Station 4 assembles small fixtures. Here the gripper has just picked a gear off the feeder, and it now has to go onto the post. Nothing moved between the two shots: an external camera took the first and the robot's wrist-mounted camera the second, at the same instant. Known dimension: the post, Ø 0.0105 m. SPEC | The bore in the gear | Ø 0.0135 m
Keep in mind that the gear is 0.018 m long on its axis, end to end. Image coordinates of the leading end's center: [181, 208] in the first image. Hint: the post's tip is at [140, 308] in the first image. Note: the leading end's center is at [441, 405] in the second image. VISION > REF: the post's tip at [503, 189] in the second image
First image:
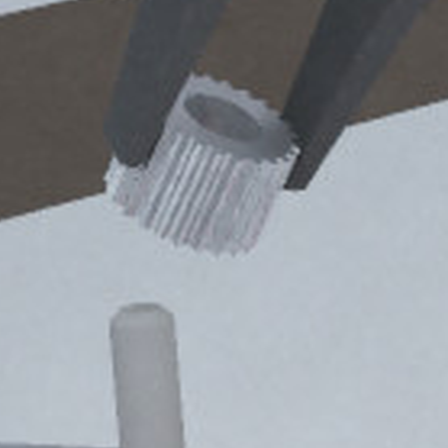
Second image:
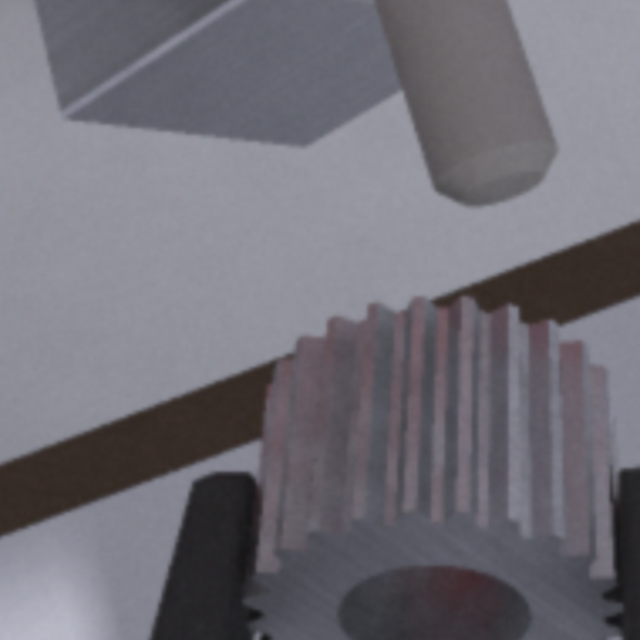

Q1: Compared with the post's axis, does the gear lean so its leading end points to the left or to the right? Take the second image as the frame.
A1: Right
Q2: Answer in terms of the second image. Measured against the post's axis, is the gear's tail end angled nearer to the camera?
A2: Yes
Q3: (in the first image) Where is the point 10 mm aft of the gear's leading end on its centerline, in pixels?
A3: [205, 156]
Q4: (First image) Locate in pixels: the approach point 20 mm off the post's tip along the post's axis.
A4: [130, 185]
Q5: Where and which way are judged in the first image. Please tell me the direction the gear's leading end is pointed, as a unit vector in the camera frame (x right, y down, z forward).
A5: [-0.40, 0.84, 0.37]
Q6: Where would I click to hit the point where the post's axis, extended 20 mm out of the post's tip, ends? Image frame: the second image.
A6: [583, 433]
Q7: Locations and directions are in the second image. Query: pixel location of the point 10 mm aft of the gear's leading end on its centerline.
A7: [437, 521]
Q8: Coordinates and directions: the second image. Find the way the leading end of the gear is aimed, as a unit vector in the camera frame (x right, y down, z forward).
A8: [0.00, -0.66, 0.75]
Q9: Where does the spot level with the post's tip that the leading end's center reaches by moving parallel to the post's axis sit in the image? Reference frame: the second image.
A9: [388, 230]
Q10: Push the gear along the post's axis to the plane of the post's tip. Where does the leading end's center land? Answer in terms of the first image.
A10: [188, 295]
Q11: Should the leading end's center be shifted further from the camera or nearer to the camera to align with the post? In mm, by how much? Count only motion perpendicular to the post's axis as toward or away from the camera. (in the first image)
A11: Nearer, 5.8 mm
